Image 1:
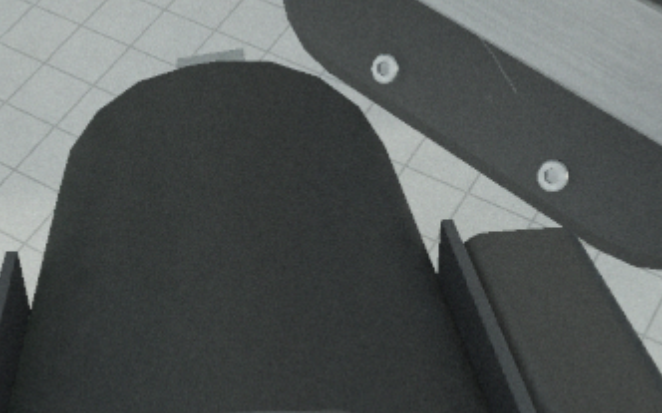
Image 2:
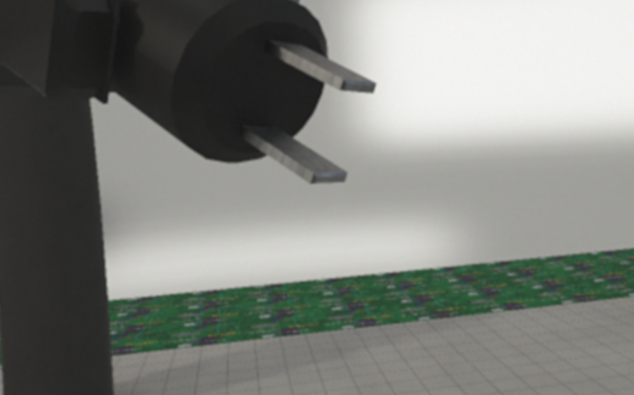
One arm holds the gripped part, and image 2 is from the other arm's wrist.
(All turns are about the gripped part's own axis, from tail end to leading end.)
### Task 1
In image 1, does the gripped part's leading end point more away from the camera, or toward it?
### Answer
away
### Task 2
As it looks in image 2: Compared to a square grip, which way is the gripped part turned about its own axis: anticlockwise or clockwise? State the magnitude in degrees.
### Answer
5° clockwise
